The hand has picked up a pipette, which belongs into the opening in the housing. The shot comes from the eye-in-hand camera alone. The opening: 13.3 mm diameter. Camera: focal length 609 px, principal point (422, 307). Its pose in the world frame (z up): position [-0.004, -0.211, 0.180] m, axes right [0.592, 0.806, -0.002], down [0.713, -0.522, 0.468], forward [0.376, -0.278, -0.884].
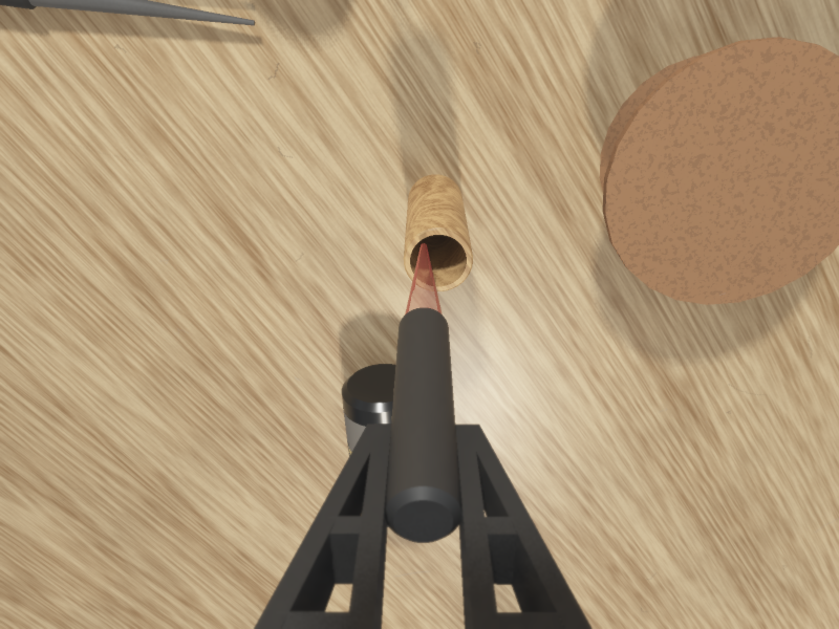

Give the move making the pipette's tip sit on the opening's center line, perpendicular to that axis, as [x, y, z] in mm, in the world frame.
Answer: [5.3, 0.3, 0.0]
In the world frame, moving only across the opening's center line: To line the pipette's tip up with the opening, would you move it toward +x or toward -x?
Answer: +x
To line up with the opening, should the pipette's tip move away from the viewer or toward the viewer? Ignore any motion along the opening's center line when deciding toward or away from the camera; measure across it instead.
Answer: away
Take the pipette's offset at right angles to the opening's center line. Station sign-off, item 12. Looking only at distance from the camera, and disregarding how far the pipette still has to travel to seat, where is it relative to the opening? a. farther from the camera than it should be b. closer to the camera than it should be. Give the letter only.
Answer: b
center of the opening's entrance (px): (438, 261)
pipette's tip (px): (423, 246)
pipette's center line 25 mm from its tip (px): (423, 295)
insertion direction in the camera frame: [0.00, -0.47, 0.88]
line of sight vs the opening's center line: 24°
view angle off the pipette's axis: 22°
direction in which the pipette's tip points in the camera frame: [0.00, -0.47, 0.88]
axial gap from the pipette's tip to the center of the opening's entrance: 1.1 mm
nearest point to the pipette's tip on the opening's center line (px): (438, 263)
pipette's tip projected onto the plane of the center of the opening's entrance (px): (423, 244)
